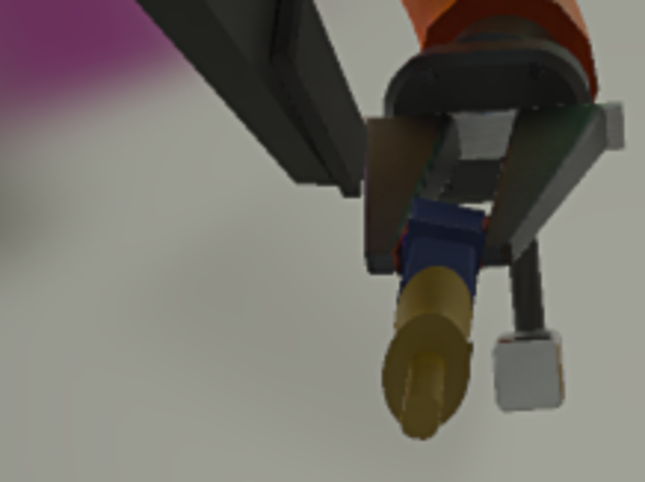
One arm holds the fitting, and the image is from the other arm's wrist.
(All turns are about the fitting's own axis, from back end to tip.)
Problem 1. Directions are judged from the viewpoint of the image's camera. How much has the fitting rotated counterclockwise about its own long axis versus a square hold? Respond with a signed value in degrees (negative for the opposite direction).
-16
